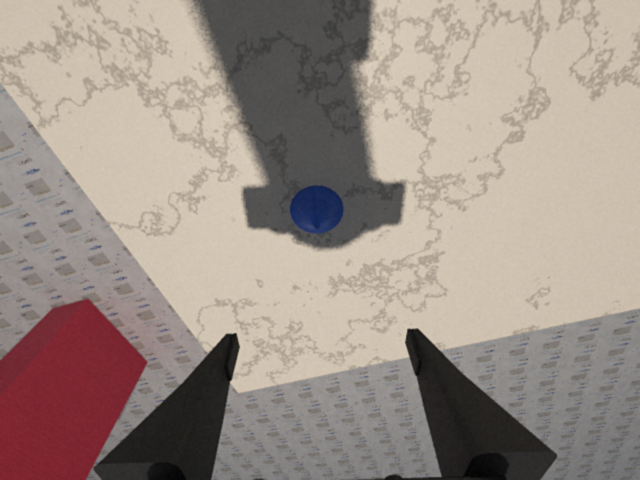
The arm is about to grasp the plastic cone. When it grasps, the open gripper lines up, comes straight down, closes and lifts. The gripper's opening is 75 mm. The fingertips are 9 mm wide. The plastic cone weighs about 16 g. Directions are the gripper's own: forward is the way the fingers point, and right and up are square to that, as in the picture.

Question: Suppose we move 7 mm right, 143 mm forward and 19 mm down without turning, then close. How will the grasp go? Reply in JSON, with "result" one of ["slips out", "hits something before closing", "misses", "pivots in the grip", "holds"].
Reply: {"result": "slips out"}

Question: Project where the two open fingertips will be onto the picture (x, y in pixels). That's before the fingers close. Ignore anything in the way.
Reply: [284, 223] and [370, 221]

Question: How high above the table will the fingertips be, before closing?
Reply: 4 mm
